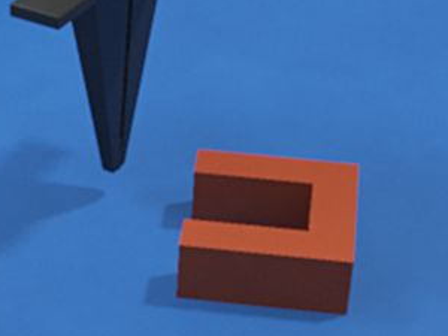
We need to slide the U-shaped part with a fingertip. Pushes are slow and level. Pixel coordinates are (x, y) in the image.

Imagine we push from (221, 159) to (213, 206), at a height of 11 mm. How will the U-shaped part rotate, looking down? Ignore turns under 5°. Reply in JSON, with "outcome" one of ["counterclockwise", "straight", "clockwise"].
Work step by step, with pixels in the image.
In the image, it goes mostly down.
The center of mass is at (282, 230). Projected to the push's height, it's at (282, 235).
The push's line passes left of the center of mass.
Pushing down, left of the center of mass, turns it counterclockwise.
Answer: {"outcome": "counterclockwise"}
